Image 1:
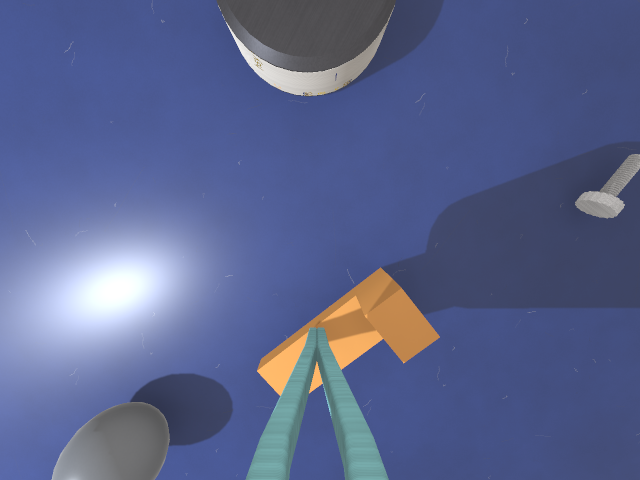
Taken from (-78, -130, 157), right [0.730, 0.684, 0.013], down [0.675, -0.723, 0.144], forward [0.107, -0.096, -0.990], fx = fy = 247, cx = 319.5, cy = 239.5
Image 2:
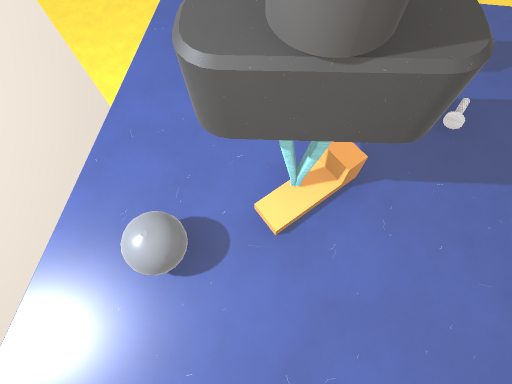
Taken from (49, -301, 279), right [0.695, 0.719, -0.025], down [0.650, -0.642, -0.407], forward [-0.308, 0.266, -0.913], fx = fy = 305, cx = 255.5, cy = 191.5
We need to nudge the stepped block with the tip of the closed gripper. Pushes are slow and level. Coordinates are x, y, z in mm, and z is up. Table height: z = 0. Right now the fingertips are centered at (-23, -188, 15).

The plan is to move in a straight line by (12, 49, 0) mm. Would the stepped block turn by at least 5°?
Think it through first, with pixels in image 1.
The push goes from (316, 336) to (387, 292).
In image 1, it goes mostly right.
The center of mass is at (353, 330).
The push's line passes above the center of mass.
Pushing right, above the center of mass, turns it clockwise.
Answer: Yes.

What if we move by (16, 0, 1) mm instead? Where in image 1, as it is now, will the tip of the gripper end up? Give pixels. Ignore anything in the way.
(335, 353)

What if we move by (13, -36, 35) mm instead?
(286, 440)

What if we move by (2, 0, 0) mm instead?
(319, 338)

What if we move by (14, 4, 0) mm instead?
(337, 347)
